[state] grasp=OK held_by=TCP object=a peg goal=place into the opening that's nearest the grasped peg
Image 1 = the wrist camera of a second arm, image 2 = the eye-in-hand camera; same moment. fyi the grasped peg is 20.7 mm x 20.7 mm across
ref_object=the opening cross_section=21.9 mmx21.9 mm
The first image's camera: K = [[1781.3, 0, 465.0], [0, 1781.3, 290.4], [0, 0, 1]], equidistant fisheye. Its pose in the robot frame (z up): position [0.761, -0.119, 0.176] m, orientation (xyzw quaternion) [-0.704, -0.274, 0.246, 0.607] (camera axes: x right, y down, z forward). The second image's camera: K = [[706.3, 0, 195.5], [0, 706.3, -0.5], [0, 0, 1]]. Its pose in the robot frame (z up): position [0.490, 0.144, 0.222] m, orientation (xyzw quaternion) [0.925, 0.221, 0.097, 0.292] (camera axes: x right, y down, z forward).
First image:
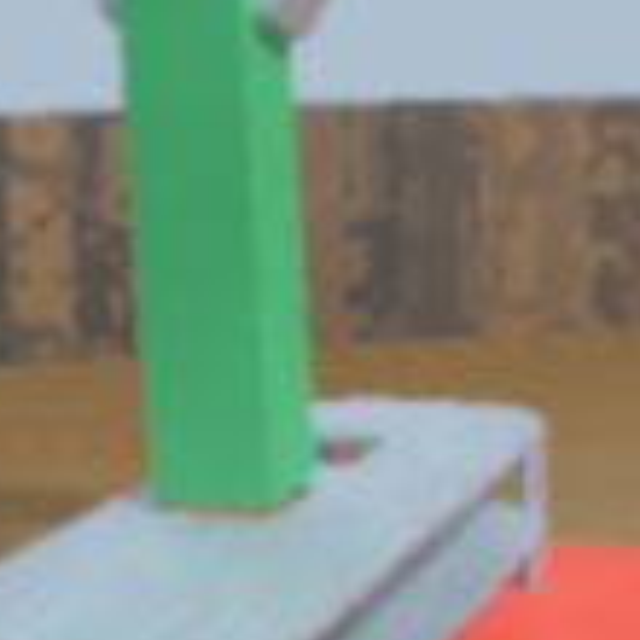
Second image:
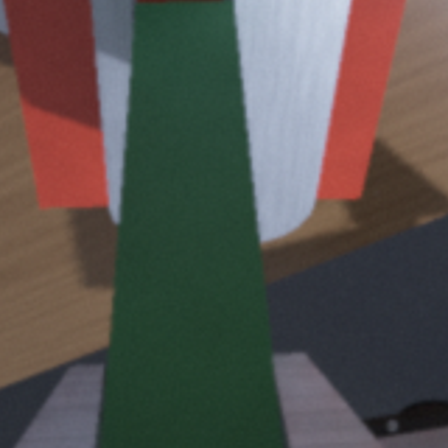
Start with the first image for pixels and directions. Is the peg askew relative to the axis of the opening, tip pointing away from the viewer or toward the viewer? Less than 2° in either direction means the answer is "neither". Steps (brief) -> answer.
If it were straight, the peg would be seen about 76° from end-on
It's seen about 75° from end-on
Its back end leans 76 - 75 = 1° toward the viewer, so its tip points away from the viewer
Final answer: neither
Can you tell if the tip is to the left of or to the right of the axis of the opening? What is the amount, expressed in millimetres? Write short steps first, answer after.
Tip at (237, 486), opening at (236, 498)
Gap along the axis ≈ 2.3 mm
Pushed straight in, it lands at (237, 499)
Its miss has a component of 0.6 px to the right
Scale that way ≈ 6.02 px/mm
Offset = 0.6 / 6.02 = 0.1 mm
Final answer: Right, 0.1 mm
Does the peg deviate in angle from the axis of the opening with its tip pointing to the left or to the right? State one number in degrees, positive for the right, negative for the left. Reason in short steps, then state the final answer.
Tip at (237, 486)
50 mm back along its center line: (215, 184)
If it were straight, that would be at (226, 183)
The difference has a component of 11.5 px to the left
At about 6.21 px/mm, that's 11.5 / 6.21 = 1.9 mm
Its back end leans asin(1.9 / 50) = 2° that way, so its tip points to the right
Final answer: +2
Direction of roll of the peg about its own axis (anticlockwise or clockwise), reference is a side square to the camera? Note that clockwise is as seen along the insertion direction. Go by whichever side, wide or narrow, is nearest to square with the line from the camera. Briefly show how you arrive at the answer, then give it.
Across its tip, its midline runs from (179, 484) to (295, 488)
Square to the camera, that would run from (174, 491) to (299, 481)
So it's rolled about 23° clockwise
Final answer: Clockwise
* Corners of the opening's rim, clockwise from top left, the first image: (148, 509), (204, 478), (321, 486), (272, 519)
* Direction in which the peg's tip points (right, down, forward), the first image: [0.05, 0.99, 0.16]
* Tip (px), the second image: (186, 39)
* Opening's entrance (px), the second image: (182, 29)
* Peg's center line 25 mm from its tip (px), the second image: (187, 125)
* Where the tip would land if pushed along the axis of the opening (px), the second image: (185, 32)
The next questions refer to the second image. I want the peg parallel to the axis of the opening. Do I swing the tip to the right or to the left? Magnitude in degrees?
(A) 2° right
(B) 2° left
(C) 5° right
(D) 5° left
B
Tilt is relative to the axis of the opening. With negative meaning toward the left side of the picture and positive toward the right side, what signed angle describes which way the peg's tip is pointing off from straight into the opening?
+2°
